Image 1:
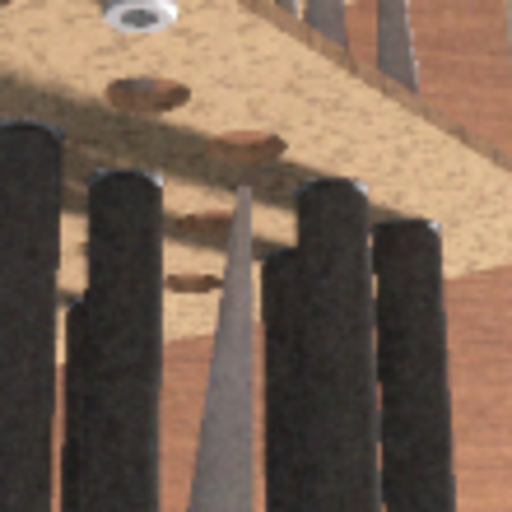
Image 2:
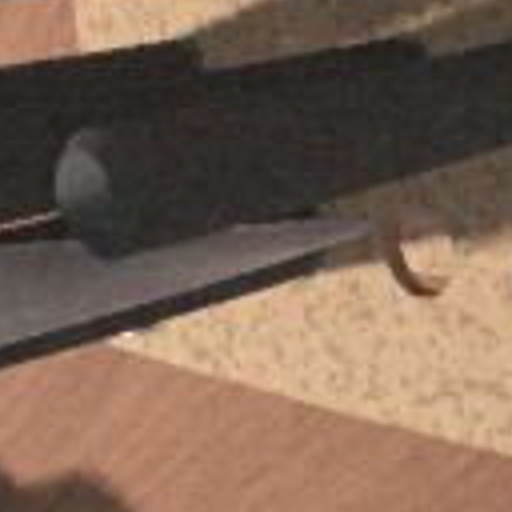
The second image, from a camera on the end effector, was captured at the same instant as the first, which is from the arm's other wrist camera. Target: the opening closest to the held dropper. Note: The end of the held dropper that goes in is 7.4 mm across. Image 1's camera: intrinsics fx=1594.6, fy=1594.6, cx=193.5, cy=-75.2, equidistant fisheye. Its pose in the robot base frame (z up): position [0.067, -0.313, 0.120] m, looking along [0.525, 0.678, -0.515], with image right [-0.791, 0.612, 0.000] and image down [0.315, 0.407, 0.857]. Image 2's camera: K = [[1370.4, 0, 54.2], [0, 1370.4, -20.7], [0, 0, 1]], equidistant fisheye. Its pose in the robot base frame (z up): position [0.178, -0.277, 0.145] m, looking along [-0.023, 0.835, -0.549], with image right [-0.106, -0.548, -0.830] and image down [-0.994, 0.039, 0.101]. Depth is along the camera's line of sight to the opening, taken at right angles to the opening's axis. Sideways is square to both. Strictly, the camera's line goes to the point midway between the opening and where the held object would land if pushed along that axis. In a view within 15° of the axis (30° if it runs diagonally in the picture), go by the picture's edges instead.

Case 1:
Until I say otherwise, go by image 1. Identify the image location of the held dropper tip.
(244, 189)

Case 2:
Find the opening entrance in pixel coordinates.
(245, 147)

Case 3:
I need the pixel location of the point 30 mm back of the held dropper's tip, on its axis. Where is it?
(221, 494)

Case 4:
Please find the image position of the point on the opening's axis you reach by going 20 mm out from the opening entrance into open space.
(248, 349)

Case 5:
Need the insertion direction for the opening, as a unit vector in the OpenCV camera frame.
[0.00, -0.86, 0.51]

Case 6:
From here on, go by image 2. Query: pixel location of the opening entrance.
(418, 253)

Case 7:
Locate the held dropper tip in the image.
(365, 223)

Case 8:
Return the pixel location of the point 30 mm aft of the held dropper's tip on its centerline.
(80, 280)

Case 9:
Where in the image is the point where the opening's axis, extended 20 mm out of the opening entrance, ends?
(242, 313)

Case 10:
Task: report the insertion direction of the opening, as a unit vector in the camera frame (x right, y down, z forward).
[0.83, -0.10, 0.55]

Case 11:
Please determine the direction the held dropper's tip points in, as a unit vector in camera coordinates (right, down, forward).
[0.82, -0.02, 0.57]

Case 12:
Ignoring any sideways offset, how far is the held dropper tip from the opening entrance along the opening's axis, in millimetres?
2.5 mm

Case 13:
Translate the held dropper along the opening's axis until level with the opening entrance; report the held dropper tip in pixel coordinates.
(385, 217)

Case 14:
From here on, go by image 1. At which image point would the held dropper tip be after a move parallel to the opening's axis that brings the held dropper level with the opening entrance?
(243, 165)

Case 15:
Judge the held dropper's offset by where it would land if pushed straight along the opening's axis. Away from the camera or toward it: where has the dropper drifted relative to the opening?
Away from it

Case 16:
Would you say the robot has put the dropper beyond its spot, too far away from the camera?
Yes

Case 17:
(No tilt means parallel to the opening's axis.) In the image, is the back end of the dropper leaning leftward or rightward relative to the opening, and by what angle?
Leftward, 5°

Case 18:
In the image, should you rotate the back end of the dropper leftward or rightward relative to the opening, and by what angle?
Rightward, 5°

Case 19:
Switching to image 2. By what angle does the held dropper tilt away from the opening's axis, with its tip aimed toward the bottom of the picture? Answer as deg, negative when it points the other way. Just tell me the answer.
4

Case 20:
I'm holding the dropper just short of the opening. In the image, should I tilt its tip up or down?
Up
